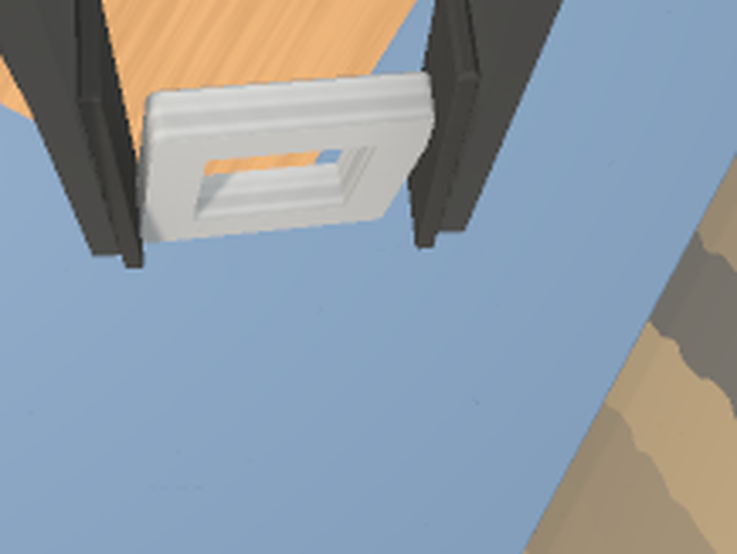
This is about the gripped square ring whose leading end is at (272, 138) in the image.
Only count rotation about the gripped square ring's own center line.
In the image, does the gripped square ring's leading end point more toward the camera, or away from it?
away
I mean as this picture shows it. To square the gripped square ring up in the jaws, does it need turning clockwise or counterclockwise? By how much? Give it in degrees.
counterclockwise, 8°
